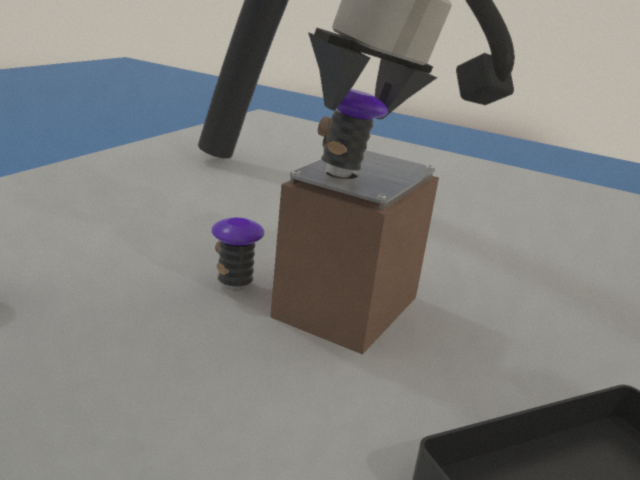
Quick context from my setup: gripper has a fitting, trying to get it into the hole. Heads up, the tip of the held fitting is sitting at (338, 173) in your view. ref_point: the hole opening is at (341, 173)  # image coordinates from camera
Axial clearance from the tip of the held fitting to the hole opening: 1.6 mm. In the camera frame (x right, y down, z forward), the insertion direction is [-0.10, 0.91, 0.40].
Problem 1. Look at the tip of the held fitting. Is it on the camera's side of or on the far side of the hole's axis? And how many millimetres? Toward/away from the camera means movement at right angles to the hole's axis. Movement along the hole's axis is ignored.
Unclear from this view: somewhere between 13.0 mm to the camera's side and 1.0 mm to the camera's side. I'd look again from closer, or from another side.

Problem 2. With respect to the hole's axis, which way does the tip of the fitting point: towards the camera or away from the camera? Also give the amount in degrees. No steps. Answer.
4 degrees towards

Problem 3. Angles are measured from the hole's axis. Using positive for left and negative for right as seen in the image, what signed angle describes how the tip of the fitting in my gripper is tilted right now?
8°
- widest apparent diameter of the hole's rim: 32 px
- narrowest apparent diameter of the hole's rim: 10 px
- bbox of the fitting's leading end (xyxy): [327, 169, 349, 177]
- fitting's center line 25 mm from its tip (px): (346, 143)
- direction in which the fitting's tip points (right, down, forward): [-0.25, 0.91, 0.33]
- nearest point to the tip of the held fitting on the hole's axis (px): (342, 171)
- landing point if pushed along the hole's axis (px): (337, 175)
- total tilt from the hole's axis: 9 degrees
